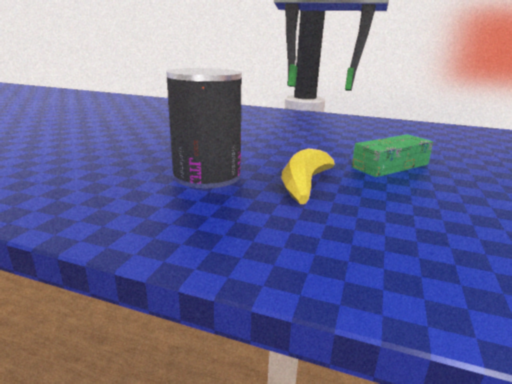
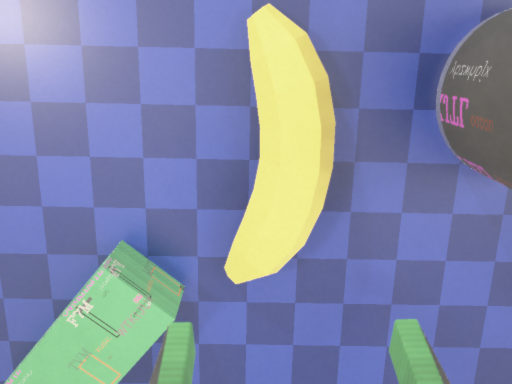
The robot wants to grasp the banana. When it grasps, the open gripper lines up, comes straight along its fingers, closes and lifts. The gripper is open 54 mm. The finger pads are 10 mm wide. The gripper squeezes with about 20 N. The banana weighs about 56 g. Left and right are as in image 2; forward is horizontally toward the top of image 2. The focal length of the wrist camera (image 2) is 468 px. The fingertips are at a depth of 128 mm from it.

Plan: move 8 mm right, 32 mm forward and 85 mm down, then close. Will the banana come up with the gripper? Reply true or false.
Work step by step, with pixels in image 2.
Open fingertips: (234, 159) and (360, 158)
Their height above the table: 10 mm
Way in: clear.
The fingers overlap it by 19 mm from their tips.
Width at the pads: 32 mm
Once gripped, the pads press on it about 5° from head-on.
Weight: about 56 g
Center of mass: (284, 161)
The pads can hold that.
Answer: true
